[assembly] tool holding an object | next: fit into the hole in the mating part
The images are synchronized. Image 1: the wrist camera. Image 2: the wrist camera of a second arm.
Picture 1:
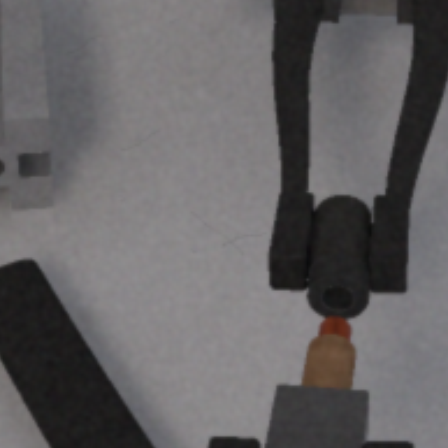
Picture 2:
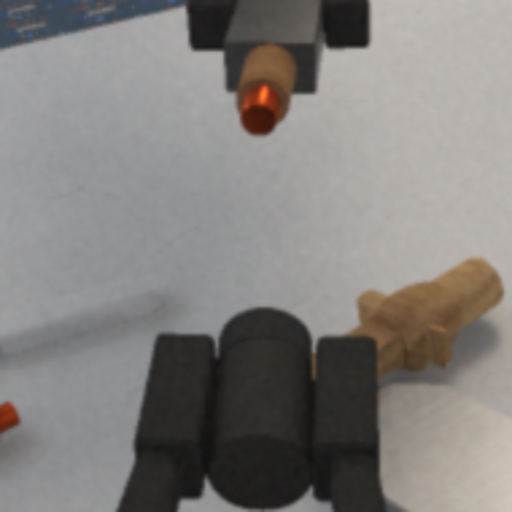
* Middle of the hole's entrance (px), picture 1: [338, 299]
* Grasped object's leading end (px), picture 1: [335, 327]
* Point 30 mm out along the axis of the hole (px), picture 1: [331, 424]
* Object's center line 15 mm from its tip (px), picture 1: [324, 399]
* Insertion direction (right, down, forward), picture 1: [-0.03, -0.49, 0.87]
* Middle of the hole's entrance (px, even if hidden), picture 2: [265, 343]
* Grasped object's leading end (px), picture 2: [258, 120]
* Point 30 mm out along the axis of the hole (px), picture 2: [270, 216]
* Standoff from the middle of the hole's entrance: 25 mm
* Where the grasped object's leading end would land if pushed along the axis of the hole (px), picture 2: [251, 220]
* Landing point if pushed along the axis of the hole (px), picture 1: [341, 224]

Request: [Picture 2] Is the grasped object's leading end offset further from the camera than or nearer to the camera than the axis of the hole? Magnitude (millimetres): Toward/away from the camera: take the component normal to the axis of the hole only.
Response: 17 mm nearer

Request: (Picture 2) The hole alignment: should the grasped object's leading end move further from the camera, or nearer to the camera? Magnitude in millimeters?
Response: 17 mm further

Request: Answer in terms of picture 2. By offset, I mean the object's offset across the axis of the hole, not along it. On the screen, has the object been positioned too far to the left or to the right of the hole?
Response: It has been positioned too far to the left.

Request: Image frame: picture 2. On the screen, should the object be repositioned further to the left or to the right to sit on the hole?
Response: It should be repositioned further to the right.

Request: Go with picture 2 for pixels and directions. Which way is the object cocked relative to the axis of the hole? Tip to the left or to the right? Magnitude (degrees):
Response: 4.0° left

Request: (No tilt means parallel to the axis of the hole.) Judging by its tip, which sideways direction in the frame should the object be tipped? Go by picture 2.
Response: Right

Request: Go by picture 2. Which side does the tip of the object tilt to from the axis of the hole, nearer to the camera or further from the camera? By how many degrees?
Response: 0.4° further

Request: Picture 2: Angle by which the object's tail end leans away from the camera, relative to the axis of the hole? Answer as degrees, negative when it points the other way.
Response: -0.4
